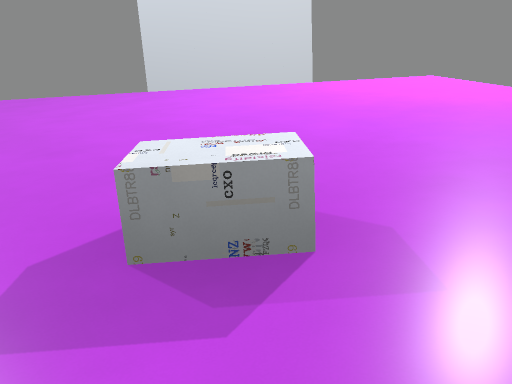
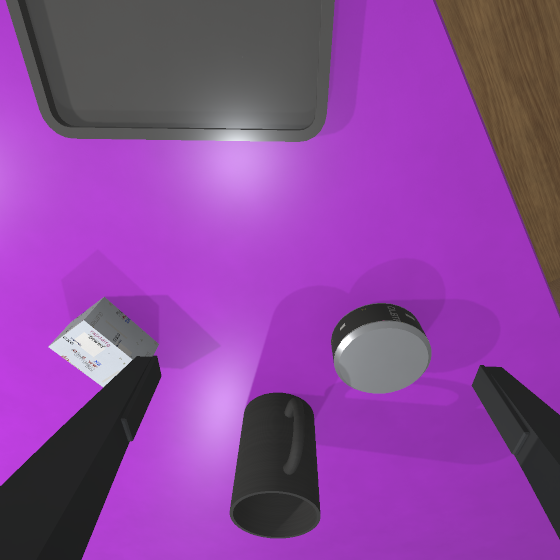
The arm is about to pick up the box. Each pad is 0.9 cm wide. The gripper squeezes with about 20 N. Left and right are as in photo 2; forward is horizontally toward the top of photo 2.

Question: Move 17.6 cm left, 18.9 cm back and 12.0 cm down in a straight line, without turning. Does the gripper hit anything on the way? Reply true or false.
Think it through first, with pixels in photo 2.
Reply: Path of the gripper's tip: (315, 370) to (104, 421)
Height above the table: 18.0 cm to 6.0 cm
Nothing is in the way.
Answer: false
